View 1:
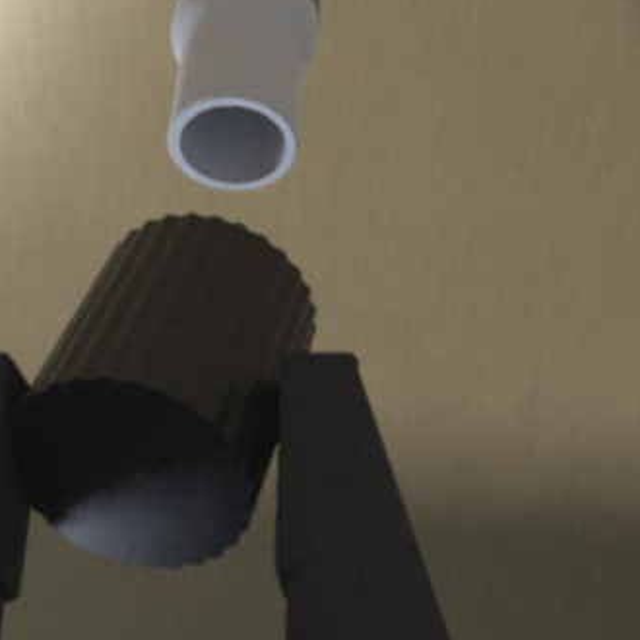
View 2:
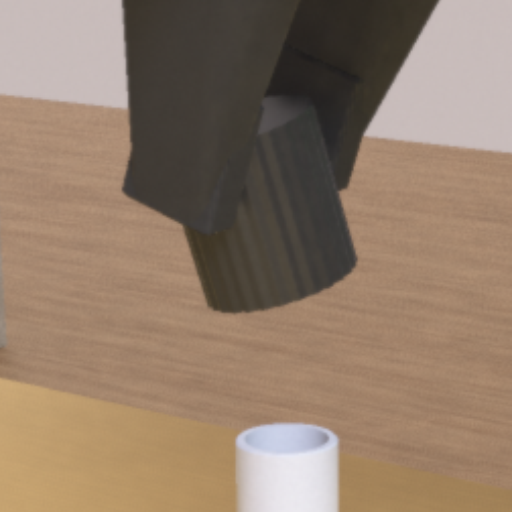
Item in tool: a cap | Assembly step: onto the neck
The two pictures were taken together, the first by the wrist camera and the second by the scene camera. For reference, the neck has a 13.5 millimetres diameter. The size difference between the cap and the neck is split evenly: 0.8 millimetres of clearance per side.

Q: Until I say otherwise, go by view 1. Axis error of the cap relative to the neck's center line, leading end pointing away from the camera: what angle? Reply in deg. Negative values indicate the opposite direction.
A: 9

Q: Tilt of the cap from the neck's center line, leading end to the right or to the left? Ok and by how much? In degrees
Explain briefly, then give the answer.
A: Leading end at (209, 304)
20 mm back along its center line: (133, 466)
If it were straight, that would be at (187, 501)
The difference has a component of 57.0 px to the left
At about 12.89 px/mm, that's 57.0 / 12.89 = 4.4 mm
Its tail end leans asin(4.4 / 20) = 13° that way, so its leading end points to the right
=> Right, 13°
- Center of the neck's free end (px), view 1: (233, 145)
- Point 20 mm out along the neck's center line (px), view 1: (216, 294)
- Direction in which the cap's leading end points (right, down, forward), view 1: [0.20, -0.47, 0.86]
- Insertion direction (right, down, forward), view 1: [0.00, -0.64, 0.77]
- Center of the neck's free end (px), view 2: (286, 438)
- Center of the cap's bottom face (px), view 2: (281, 281)
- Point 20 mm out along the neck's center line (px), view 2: (284, 289)
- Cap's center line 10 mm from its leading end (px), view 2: (260, 207)
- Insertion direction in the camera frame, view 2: [0.01, 0.94, 0.35]
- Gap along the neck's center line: 21.2 mm
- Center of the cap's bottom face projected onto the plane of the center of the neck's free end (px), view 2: (284, 439)
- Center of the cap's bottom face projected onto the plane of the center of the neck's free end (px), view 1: (227, 145)

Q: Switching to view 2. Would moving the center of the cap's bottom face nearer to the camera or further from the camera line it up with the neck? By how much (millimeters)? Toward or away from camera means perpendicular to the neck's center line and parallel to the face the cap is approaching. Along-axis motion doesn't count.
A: Further, 0.4 mm
